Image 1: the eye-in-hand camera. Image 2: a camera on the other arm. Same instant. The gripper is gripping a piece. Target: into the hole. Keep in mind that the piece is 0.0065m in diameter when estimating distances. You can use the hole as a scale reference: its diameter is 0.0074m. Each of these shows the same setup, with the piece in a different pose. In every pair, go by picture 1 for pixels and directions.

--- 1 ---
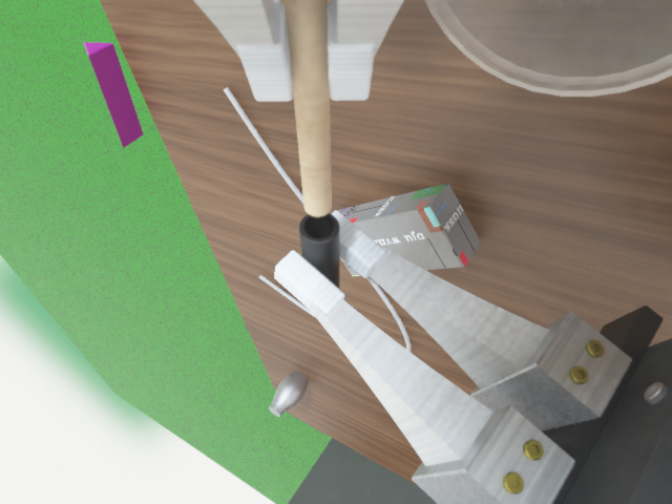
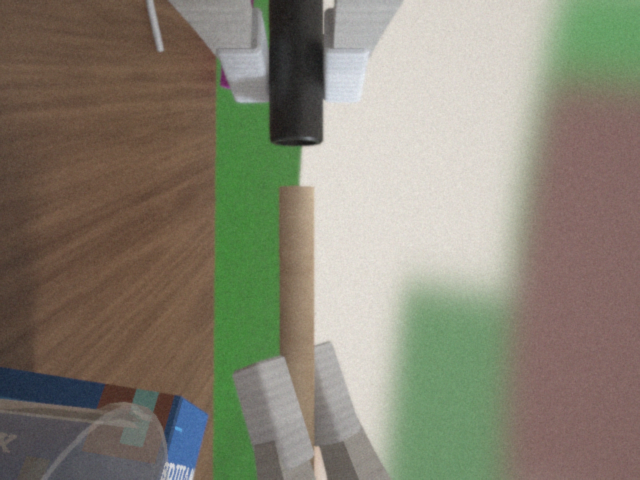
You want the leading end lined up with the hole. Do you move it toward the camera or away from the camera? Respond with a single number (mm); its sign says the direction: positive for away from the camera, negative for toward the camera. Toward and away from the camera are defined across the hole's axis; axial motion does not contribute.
0.0

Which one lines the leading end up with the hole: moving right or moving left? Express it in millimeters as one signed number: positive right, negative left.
0.0

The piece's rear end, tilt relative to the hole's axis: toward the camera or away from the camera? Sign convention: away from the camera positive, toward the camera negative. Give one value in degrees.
0

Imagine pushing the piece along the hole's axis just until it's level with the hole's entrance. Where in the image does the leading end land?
(319, 226)

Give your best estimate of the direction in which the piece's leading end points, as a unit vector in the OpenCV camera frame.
[0.01, 0.56, 0.83]

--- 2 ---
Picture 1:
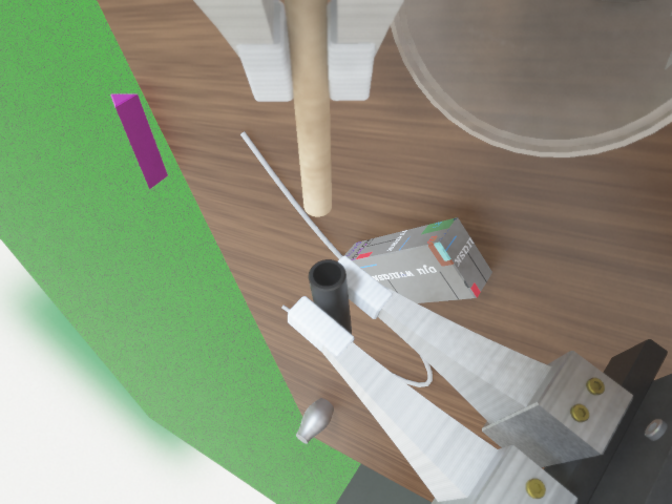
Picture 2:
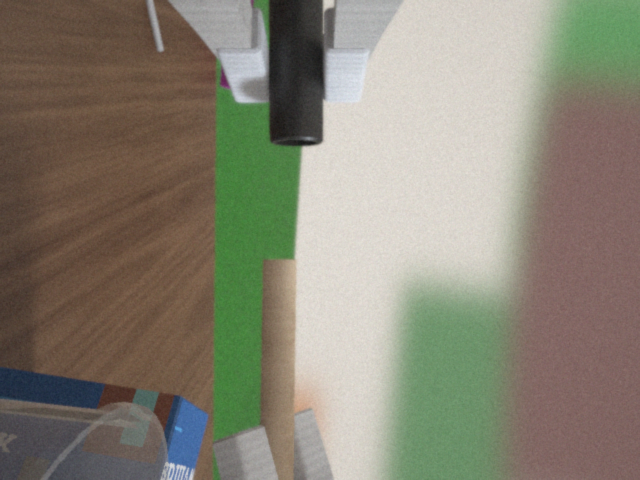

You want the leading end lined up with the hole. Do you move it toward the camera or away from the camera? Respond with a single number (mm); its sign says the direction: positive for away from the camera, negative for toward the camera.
-4.7

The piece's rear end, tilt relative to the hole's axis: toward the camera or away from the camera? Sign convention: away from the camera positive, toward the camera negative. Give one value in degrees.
-2

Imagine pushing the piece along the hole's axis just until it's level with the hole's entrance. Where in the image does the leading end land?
(326, 259)

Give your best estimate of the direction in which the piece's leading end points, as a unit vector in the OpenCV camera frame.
[0.01, 0.56, 0.83]

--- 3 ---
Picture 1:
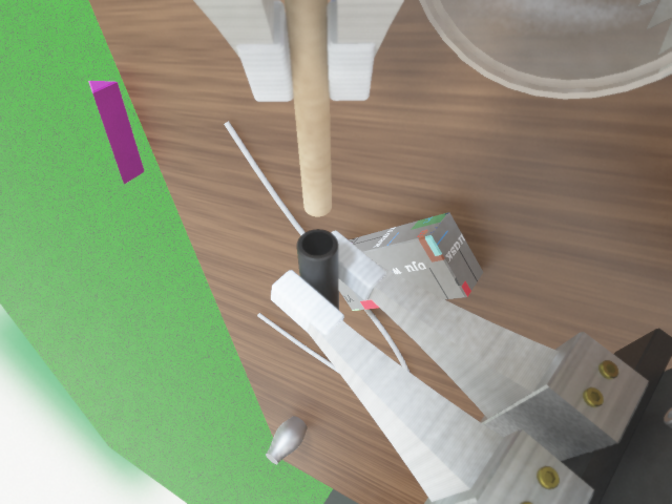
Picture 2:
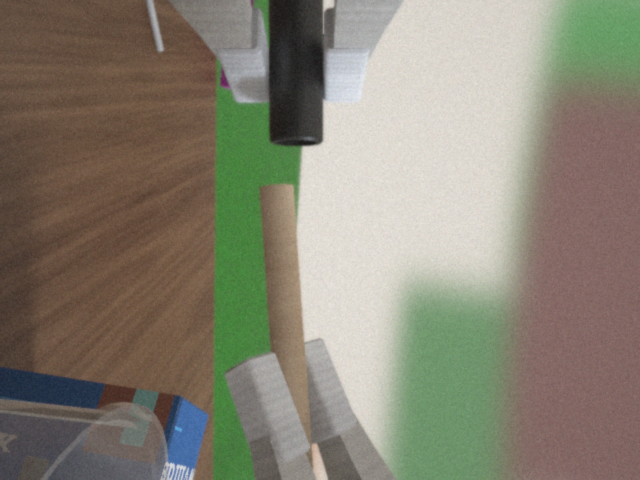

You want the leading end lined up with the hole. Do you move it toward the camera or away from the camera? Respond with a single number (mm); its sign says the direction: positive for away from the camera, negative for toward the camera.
-4.9

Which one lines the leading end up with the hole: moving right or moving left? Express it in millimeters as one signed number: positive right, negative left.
-0.6

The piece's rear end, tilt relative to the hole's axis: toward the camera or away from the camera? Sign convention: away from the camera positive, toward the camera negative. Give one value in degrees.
-5

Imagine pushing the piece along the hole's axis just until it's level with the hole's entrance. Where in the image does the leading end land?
(319, 228)

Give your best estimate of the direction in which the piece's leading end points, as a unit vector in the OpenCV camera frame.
[0.01, 0.56, 0.83]

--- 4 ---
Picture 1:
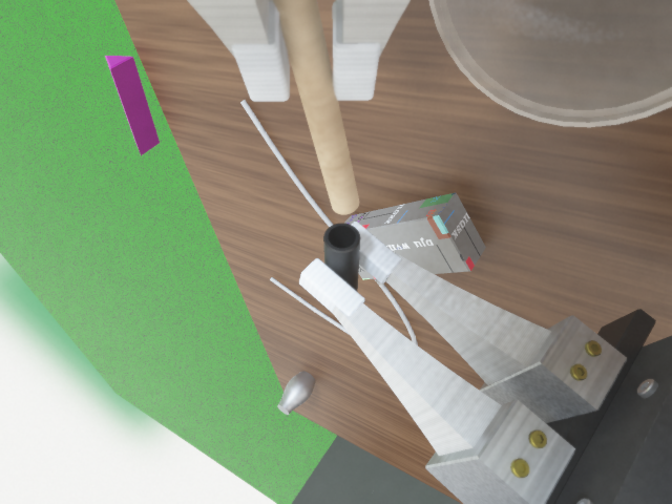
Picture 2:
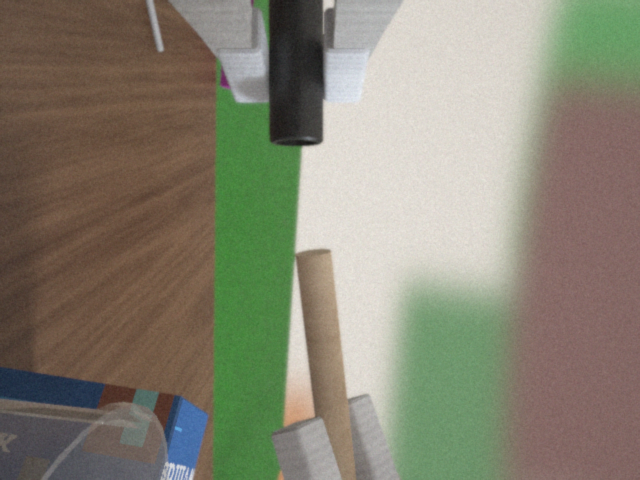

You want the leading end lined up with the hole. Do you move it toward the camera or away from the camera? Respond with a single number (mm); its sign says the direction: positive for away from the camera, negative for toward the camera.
+4.6

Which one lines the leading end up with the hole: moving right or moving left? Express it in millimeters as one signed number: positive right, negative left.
-0.8

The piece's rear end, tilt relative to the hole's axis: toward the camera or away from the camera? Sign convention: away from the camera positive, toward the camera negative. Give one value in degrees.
-1

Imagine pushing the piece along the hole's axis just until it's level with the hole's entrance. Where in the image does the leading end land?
(344, 251)

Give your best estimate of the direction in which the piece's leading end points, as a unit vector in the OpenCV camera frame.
[0.17, 0.54, 0.82]

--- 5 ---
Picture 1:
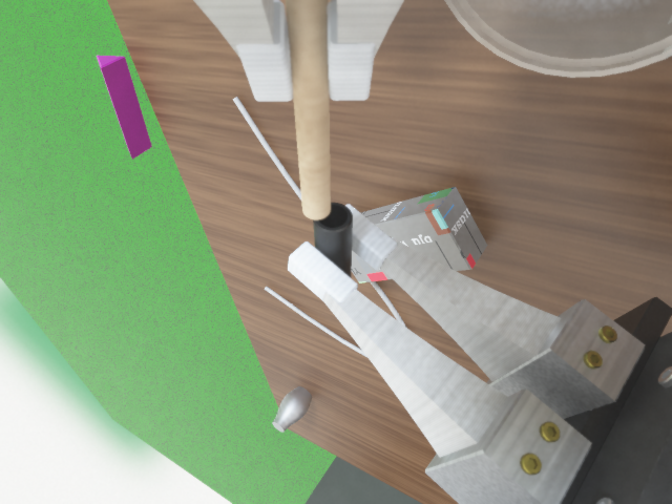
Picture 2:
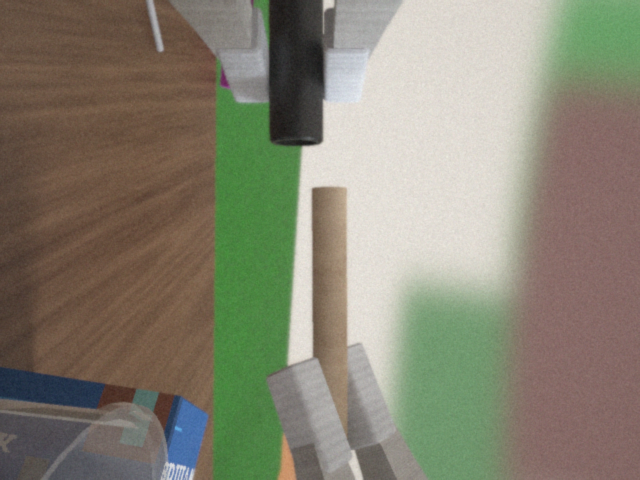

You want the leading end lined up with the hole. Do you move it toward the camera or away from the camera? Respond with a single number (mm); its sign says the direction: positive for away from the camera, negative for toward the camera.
+4.6

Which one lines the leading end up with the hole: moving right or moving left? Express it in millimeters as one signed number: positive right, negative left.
+3.8

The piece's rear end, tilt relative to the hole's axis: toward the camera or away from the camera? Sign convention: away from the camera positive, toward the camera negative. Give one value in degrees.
-1

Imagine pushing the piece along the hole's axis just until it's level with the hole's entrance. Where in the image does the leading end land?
(317, 231)

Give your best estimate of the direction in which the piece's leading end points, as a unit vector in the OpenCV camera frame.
[0.00, 0.58, 0.81]

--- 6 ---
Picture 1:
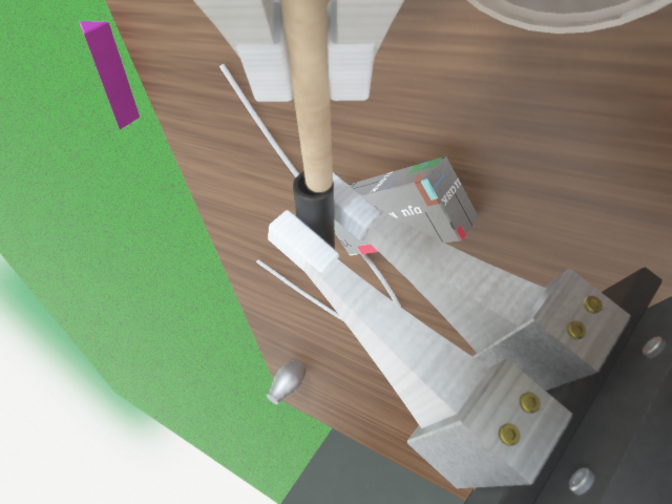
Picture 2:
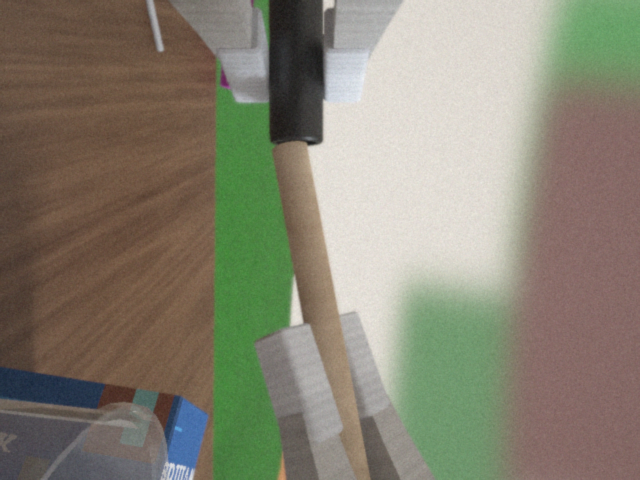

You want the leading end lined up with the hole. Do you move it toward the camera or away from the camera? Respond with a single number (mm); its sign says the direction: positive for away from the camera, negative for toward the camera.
-0.2

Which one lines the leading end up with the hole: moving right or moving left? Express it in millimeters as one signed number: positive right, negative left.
-1.5

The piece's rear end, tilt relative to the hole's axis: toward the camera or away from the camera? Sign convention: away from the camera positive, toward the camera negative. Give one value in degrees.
-14

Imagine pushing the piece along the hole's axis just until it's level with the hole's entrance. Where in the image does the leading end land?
(319, 182)

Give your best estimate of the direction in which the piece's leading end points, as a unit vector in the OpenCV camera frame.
[0.01, 0.34, 0.94]
